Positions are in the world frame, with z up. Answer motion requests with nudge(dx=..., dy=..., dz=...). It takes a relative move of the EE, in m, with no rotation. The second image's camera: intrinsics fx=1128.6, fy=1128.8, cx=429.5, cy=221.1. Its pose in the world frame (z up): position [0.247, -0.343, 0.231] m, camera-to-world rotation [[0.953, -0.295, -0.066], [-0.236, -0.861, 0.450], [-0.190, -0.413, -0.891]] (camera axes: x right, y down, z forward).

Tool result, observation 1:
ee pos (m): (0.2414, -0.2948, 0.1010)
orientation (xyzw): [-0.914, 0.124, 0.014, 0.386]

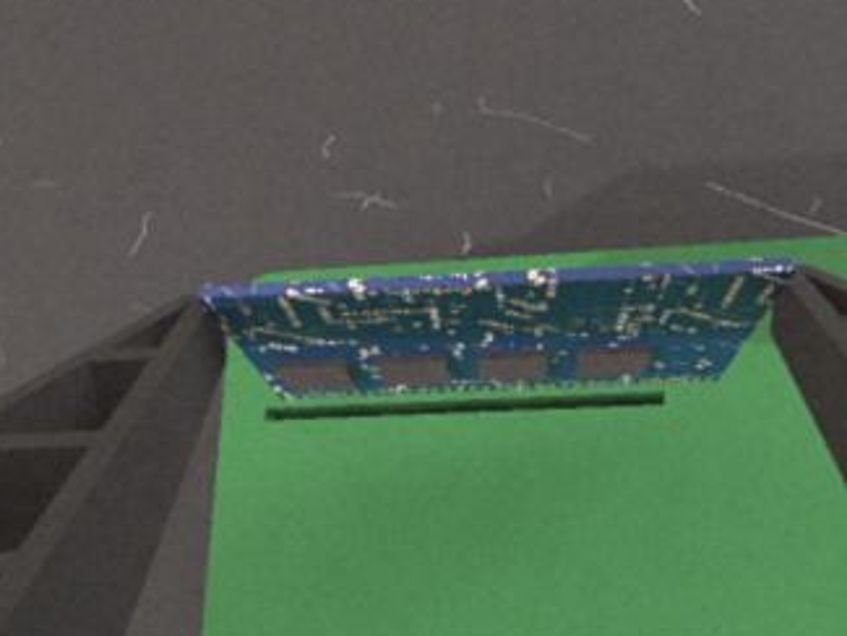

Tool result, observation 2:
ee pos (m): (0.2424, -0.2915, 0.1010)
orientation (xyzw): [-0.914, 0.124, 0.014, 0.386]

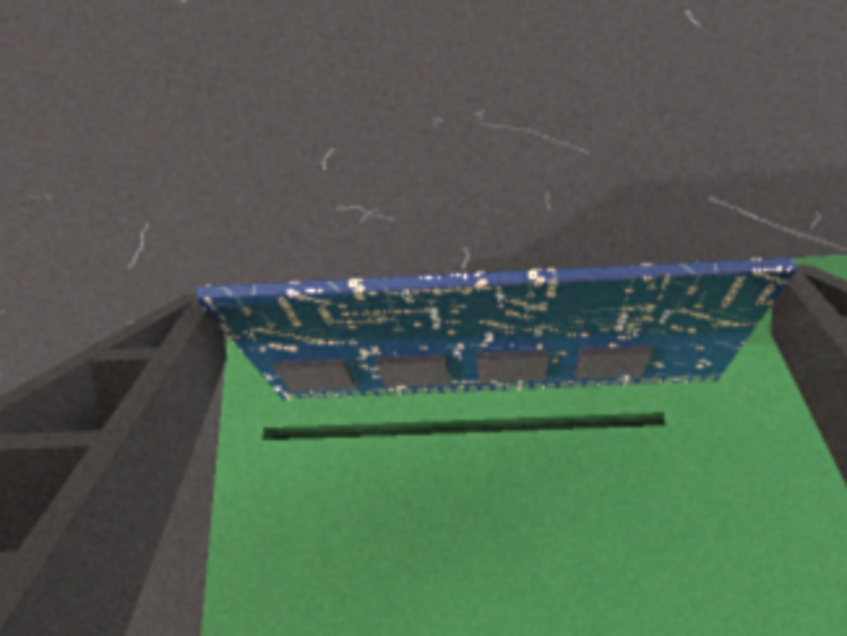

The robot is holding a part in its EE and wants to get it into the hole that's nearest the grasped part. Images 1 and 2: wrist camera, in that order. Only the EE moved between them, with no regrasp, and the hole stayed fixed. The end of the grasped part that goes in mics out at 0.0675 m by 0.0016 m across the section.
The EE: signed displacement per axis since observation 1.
(0.0010, 0.0033, 0.0000)

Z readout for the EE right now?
0.1010 m

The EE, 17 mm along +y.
nudge(dx=0.0000, dy=0.0170, dz=0.0000)
